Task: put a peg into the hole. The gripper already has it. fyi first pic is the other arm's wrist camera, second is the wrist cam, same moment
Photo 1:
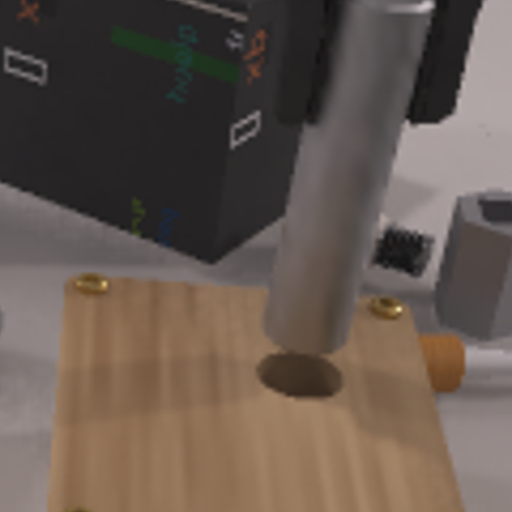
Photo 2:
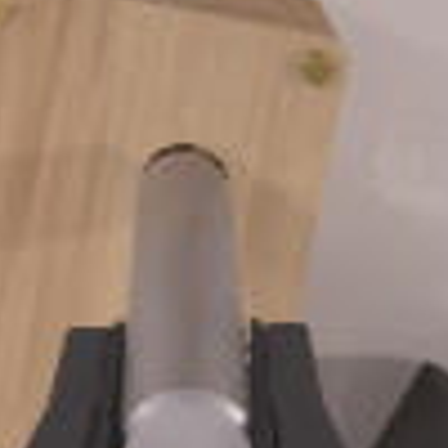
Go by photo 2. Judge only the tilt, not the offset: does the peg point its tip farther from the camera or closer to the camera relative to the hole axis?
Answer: closer
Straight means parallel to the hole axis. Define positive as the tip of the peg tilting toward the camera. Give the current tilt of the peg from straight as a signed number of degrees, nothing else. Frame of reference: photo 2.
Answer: 3
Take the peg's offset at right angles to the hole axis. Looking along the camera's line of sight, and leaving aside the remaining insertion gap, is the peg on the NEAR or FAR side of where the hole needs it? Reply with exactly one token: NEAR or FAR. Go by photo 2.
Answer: NEAR
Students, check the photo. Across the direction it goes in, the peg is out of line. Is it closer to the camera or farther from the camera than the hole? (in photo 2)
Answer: Closer
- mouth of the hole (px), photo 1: [300, 375]
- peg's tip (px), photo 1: [303, 334]
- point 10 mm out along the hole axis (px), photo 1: [308, 330]
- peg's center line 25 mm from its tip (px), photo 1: [331, 218]
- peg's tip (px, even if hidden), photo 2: [183, 194]
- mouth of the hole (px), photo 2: [184, 188]
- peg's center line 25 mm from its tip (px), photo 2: [184, 267]
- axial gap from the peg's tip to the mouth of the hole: 7.8 mm
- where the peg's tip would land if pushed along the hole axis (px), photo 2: [183, 177]
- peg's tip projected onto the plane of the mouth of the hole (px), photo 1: [297, 369]
